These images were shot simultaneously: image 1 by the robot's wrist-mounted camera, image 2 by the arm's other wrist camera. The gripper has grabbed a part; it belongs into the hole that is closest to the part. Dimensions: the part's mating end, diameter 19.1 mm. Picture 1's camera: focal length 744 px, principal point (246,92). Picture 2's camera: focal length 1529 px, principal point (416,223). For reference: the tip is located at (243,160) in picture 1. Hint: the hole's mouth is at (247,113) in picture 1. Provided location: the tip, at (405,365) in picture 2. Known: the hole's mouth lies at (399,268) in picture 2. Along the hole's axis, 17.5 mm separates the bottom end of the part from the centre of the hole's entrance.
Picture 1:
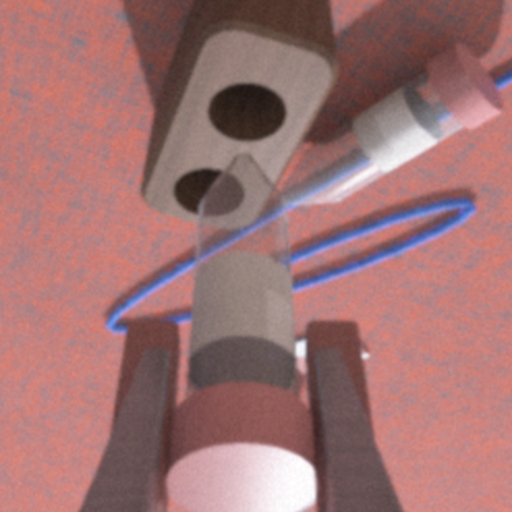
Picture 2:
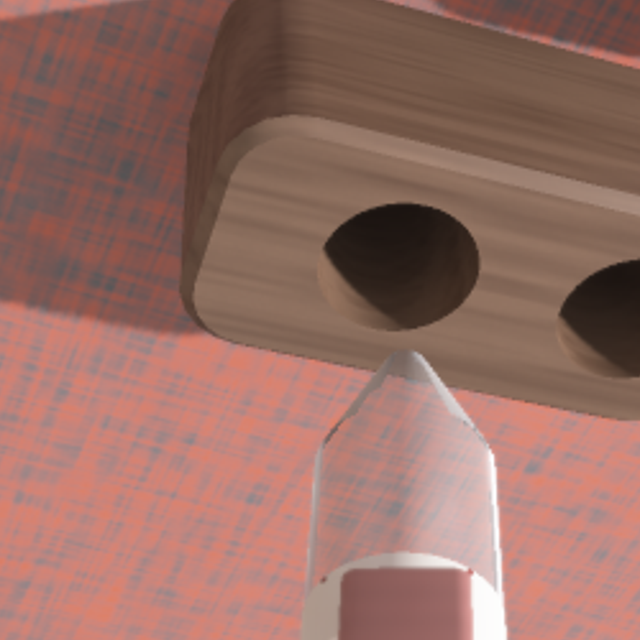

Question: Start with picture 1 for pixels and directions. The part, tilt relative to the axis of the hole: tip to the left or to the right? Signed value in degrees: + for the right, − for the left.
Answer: -1.3
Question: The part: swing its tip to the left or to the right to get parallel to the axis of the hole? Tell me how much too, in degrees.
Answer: Right, 1.3°
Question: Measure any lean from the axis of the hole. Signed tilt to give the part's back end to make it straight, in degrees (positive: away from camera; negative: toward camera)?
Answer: +5.2°
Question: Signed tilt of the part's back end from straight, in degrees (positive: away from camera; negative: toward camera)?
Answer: -5.2°
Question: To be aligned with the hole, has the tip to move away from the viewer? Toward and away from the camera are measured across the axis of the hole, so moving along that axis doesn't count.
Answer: Yes
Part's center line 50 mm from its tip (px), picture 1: (242,340)
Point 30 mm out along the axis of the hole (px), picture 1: (243,202)
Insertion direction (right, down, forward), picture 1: [0.02, -0.64, 0.76]
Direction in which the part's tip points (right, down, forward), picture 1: [0.00, -0.57, 0.82]
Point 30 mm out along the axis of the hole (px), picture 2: (421,439)
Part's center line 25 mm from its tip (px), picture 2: (404,526)
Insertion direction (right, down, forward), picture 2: [-0.09, -0.59, 0.80]
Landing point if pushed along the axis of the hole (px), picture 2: (393,271)
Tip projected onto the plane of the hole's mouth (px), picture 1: (245,111)
